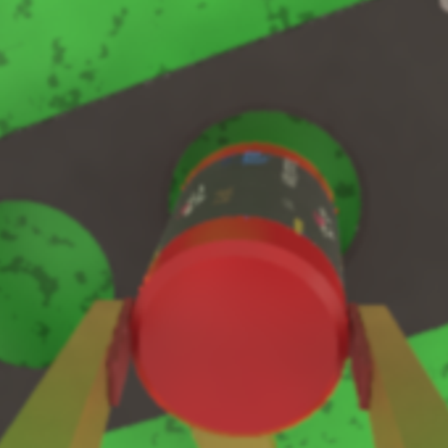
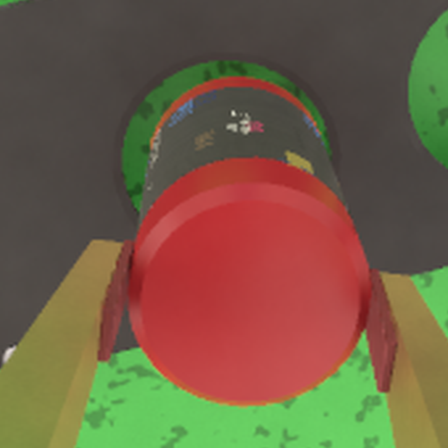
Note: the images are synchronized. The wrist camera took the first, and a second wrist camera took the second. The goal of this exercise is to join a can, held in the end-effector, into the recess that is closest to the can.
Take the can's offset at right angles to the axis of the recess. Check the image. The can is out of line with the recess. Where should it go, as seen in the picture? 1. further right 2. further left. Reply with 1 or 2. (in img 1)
1
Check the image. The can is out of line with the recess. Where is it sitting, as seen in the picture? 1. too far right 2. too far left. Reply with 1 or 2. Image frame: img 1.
2
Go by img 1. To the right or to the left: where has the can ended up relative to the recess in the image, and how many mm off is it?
To the left, 1.6 mm
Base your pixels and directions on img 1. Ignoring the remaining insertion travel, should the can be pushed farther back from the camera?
No.
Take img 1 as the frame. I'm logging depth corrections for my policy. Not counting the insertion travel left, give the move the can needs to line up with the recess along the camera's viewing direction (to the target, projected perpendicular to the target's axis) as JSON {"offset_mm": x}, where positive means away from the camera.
{"offset_mm": -2.2}
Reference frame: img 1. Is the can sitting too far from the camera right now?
Yes
